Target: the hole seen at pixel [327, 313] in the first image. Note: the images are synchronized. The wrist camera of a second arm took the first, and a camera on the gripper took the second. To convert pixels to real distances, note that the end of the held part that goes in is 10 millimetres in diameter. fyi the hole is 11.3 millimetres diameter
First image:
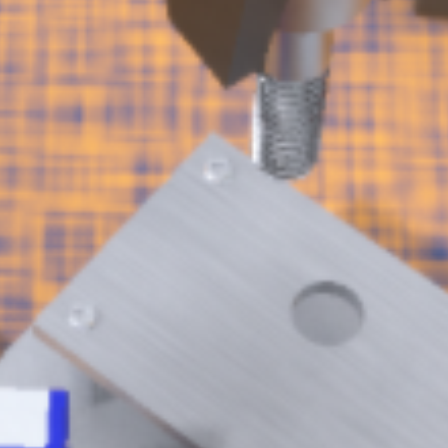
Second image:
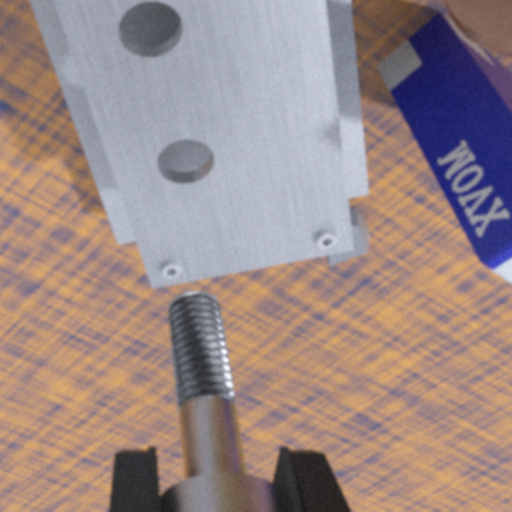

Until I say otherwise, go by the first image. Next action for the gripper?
Swing the held part's back end 3° right and 2° toward the camera, pivoting on its leading end. Shift the held part 11 mm right and 10 mm toward the camera. Then guide it straight in.
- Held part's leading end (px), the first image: (284, 155)
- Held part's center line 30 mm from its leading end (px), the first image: (299, 10)
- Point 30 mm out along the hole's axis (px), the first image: (355, 205)
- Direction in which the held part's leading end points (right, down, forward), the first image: [0.06, 0.38, 0.92]
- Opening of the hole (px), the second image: (185, 162)
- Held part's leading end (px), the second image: (193, 305)
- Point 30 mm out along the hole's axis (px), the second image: (203, 274)
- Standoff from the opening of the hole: 24 mm
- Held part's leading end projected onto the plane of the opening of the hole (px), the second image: (181, 217)
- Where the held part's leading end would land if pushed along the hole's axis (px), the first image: (268, 244)
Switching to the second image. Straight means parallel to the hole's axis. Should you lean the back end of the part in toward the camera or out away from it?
toward
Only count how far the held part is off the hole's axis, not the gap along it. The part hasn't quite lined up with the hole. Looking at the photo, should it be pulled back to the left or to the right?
It should be pulled back to the right.
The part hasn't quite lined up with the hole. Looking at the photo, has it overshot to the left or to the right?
It has overshot to the left.
